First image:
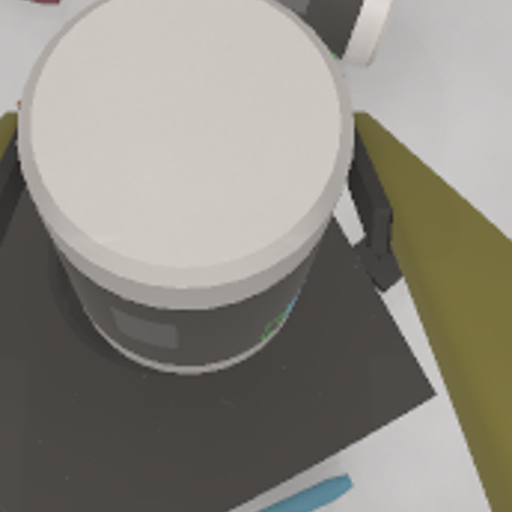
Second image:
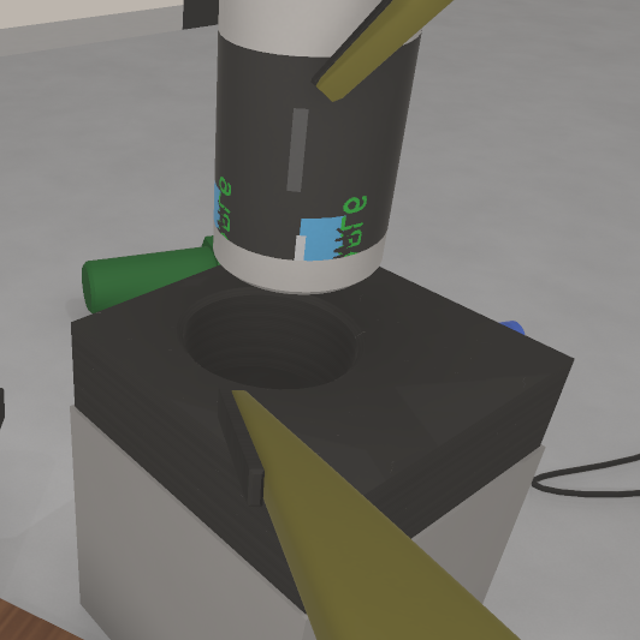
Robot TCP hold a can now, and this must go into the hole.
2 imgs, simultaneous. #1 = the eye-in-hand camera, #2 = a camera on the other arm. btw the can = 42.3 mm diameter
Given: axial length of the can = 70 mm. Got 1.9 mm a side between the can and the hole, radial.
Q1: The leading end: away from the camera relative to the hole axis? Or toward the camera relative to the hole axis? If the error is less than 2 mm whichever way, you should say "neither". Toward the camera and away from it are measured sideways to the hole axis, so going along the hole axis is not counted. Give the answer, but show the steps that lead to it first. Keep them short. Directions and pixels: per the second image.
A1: The second image: leading end at (295, 254), hole at (269, 333)
The first image: leading end at (188, 264), hole at (164, 256)
Let g be the gap along the axis, d the offset away from the second image's camera, and s the offset to the right in the second image
s ≈ 4.0 mm
In the second image it looks 20.9 mm out along the axis: 0.84 g + 0.54 d - 0.01 s = 20.9
In the first image it looks 4.5 mm across the axis (right is positive): 0.94 d - 0.35 s = 4.5
Solving: g = 20.9 mm, d = 6.3 mm
So: Away

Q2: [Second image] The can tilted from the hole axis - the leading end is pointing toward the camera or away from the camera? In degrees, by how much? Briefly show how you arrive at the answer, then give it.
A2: If it were straight, the can would be seen about 63° from end-on
It's seen about 60° from end-on
Its top leans 63 - 60 = 3° toward the camera, so its leading end points away from the camera
So: Away, 3°

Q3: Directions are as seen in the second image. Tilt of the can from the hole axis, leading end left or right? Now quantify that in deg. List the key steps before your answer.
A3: Leading end at (295, 254)
50 mm back along its center line: (315, 54)
If it were straight, that would be at (323, 51)
The difference has a component of 8.0 px left
At about 4.67 px/mm, that's 8.0 / 4.67 = 1.7 mm
Its top leans asin(1.7 / 50) = 2° that way, so its leading end points right
So: Right, 2°

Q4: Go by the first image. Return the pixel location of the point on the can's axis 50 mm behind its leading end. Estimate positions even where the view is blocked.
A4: (186, 172)

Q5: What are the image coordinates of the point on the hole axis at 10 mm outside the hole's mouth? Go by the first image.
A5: (165, 246)

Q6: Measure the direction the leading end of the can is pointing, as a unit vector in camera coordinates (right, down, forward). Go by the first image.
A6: [0.00, 0.44, 0.90]

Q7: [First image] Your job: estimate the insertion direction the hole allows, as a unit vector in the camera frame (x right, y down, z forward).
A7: [-0.04, 0.39, 0.92]

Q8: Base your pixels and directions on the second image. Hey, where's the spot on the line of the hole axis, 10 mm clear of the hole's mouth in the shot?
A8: (273, 300)

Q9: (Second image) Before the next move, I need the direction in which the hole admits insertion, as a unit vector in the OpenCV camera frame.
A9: [0.01, 0.82, 0.58]

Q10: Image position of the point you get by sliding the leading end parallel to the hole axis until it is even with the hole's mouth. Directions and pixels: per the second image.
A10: (286, 322)

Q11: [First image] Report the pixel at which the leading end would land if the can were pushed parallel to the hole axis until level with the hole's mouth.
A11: (185, 285)
